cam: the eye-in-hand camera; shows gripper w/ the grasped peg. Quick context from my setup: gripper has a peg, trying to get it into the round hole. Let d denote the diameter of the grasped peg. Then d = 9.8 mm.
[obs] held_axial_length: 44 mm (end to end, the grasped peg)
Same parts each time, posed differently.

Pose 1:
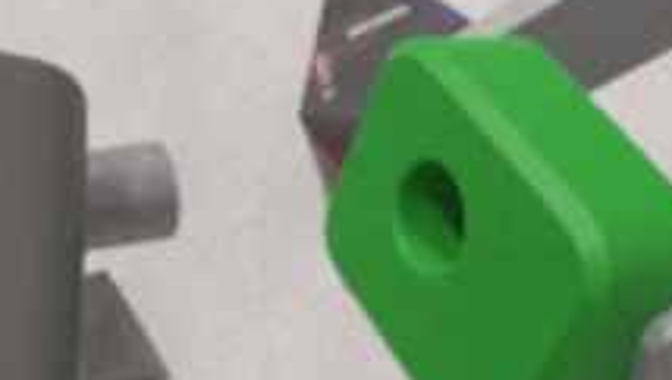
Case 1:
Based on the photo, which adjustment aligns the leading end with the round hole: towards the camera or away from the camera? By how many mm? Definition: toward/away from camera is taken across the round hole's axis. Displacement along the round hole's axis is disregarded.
Towards, 11.5 mm

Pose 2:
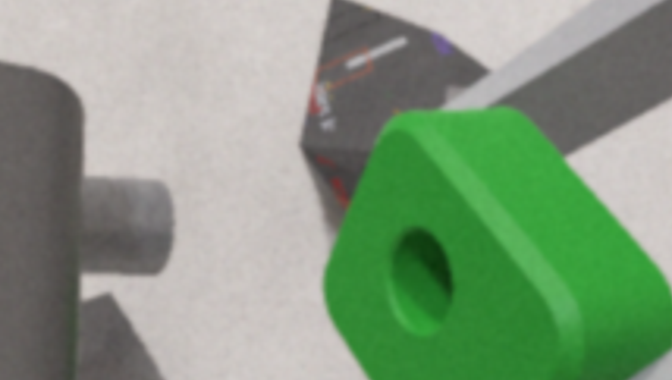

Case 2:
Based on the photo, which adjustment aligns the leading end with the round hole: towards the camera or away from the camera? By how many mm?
Towards, 5.4 mm

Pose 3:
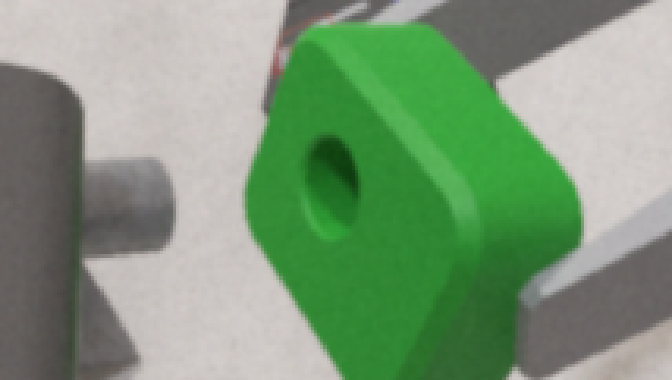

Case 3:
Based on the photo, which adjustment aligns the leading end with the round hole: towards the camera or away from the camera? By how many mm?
Away, 0.2 mm

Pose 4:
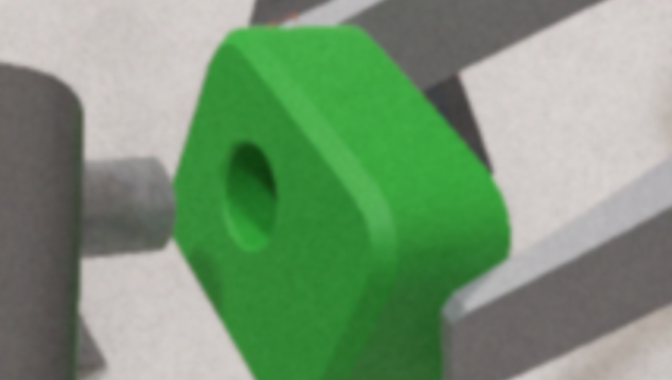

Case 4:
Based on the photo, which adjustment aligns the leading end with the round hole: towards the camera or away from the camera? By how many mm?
0.0 mm
